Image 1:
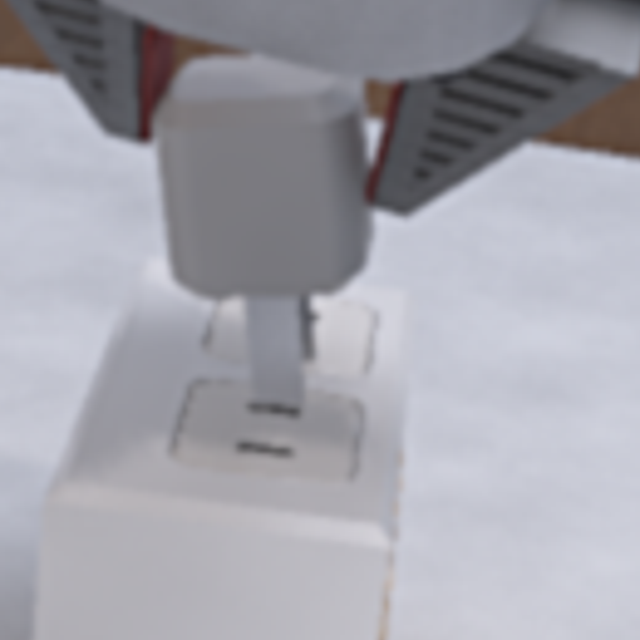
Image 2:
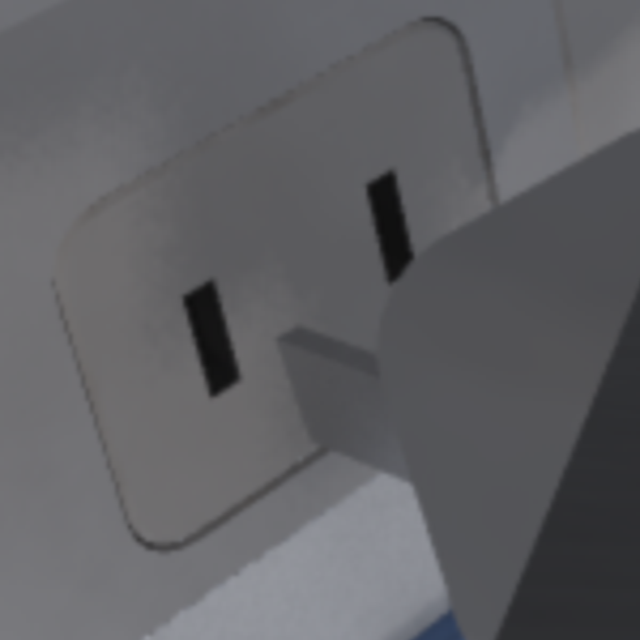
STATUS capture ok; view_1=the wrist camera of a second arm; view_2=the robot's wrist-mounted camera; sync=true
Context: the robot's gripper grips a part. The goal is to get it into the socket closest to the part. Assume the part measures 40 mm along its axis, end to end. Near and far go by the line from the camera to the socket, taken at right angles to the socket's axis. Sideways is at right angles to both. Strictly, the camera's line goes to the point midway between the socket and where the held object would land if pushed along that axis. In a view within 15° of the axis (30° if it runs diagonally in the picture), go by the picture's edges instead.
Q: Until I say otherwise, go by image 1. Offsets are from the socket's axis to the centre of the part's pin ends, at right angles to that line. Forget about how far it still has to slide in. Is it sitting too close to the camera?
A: No

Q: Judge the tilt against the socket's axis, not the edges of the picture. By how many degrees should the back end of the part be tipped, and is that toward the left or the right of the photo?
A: 11°, toward the right.

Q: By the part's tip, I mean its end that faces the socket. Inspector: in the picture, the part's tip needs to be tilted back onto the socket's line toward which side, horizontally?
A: Left

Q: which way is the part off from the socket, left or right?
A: right

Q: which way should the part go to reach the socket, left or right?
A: left

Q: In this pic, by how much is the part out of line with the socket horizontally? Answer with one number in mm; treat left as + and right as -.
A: -1.4 mm

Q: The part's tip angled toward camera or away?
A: away

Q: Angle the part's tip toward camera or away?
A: toward

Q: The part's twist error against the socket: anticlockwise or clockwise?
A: The twist error is clockwise.

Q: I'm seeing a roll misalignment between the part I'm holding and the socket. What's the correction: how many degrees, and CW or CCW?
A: 2° CCW
